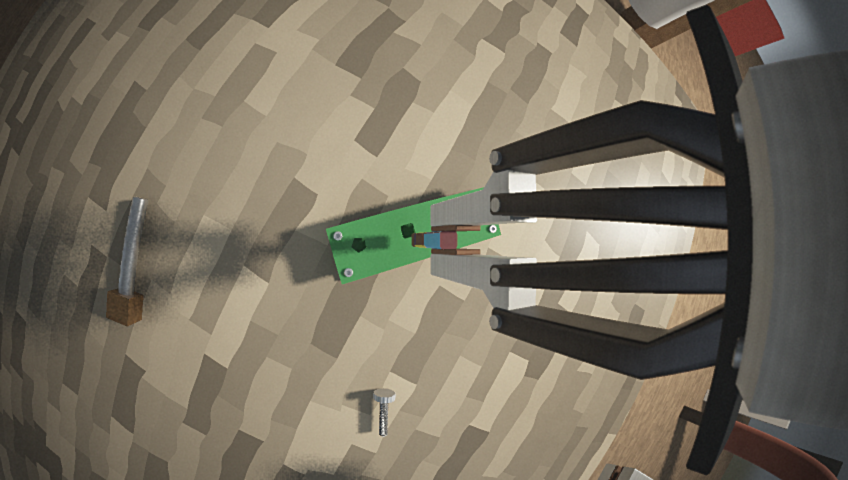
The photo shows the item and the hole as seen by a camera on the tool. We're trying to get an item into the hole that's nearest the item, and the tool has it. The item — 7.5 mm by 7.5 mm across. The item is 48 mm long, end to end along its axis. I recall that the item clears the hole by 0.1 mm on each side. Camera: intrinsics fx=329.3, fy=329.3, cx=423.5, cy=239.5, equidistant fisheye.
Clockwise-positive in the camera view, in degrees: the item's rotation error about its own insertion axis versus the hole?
15.8°
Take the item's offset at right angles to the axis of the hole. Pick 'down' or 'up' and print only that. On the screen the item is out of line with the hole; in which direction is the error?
down
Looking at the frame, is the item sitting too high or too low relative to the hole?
Too low
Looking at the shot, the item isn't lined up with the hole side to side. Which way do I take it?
Left
